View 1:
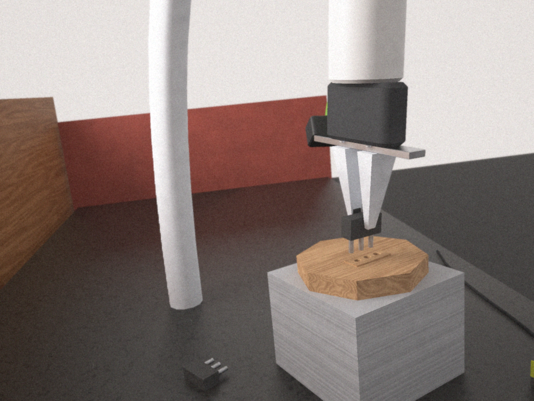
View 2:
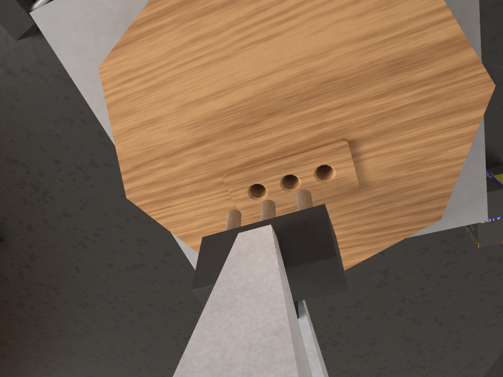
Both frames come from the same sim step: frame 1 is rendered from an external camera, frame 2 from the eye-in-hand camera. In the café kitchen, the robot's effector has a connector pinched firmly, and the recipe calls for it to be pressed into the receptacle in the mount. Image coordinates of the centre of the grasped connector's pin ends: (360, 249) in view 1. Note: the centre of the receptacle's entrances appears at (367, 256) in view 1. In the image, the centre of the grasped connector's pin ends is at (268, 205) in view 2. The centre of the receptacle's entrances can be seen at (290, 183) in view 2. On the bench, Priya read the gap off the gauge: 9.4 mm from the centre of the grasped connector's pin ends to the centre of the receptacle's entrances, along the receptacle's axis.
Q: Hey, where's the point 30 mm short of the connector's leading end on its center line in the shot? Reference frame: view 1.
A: (361, 218)
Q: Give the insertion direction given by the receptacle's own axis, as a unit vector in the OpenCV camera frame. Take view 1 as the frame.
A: [0.09, 0.97, 0.23]
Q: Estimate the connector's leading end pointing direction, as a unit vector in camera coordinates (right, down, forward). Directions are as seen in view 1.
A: [0.03, 0.96, 0.27]
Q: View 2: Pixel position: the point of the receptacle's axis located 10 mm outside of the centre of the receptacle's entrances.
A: (290, 199)
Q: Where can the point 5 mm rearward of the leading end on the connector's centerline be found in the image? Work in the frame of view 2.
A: (268, 215)
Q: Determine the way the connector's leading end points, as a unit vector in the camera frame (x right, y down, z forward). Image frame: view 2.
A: [0.03, -0.59, 0.81]
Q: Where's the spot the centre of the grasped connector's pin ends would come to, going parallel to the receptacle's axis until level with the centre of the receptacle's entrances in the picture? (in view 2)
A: (269, 189)
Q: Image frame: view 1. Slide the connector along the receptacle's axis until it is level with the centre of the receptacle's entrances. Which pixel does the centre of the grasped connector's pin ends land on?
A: (361, 259)
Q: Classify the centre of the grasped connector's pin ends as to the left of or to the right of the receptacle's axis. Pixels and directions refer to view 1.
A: Left
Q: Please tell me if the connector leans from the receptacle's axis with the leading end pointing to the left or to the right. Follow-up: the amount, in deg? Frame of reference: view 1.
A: Left, 4°
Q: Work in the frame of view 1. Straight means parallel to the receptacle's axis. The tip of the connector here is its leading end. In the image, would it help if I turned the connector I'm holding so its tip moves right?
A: Yes
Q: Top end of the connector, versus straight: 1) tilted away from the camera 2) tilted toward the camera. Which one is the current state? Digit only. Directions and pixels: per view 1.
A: 2
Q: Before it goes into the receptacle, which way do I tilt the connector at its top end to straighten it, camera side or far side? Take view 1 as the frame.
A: Far side
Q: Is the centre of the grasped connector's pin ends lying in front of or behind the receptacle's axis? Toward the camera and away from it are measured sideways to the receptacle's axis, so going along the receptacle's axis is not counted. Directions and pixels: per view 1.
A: In front
